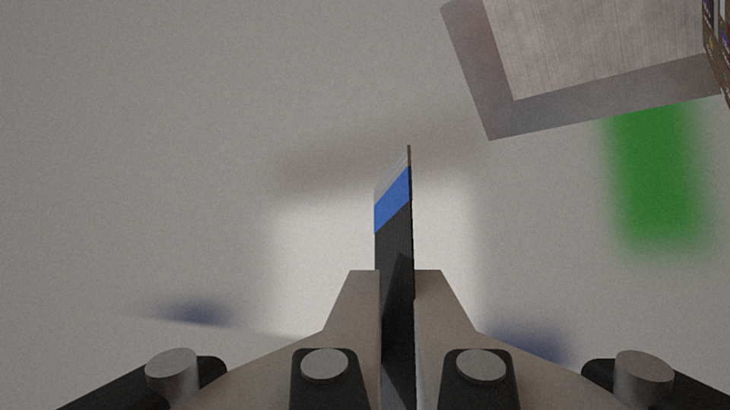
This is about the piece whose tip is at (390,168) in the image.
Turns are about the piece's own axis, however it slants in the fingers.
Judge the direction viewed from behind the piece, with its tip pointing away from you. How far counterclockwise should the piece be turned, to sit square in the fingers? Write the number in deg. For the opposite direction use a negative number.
19
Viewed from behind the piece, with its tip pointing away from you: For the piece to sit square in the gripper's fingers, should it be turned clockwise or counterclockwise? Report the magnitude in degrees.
counterclockwise, 19°
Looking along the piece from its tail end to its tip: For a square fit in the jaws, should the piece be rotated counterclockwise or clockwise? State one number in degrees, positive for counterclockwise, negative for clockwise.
19
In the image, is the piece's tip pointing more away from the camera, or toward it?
away
